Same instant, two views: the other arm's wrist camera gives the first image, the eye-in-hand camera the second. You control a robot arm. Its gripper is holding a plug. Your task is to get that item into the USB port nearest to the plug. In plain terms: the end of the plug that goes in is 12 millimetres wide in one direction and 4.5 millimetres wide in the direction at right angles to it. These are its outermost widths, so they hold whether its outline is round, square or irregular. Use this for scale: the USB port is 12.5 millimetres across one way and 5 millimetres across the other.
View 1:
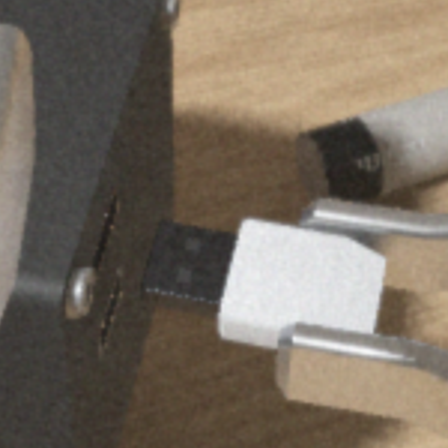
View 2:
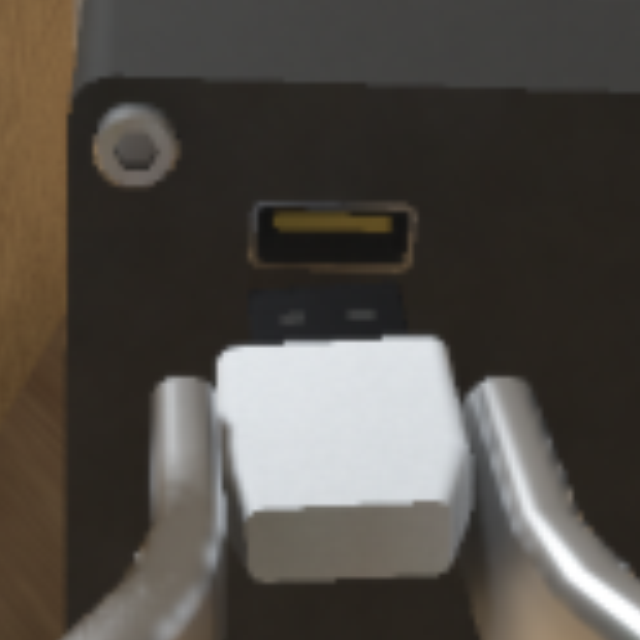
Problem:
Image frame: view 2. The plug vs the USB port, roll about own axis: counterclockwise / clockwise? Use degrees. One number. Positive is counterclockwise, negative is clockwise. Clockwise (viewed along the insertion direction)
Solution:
6
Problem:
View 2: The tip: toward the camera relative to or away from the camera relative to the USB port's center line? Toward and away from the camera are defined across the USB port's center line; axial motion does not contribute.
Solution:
away
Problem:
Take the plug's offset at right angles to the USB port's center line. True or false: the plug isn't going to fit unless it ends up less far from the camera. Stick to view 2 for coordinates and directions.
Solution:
True
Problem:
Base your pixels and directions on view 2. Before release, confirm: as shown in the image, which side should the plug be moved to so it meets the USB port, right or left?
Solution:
Right
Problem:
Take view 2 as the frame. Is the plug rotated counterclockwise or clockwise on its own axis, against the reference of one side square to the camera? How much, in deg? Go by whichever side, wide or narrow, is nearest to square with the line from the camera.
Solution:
clockwise, 4°
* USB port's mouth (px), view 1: [105, 233]
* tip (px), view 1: [150, 261]
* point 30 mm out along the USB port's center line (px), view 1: [313, 267]
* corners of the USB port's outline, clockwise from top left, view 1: [115, 189], [116, 212], [95, 279], [93, 256]
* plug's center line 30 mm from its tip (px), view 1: [357, 301]
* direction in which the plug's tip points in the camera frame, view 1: [-0.97, -0.16, 0.18]
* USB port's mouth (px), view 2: [332, 236]
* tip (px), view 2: [324, 309]
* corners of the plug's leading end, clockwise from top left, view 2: [248, 288], [399, 280], [400, 330], [251, 338]
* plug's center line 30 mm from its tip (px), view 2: [346, 517]
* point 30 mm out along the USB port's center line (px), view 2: [371, 421]
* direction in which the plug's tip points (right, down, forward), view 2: [0.04, -0.50, 0.87]
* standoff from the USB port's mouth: 7 mm
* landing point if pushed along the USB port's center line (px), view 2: [317, 272]
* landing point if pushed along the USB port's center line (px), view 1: [104, 253]
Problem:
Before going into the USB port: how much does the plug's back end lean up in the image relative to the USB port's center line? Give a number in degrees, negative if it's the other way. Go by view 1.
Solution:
-2
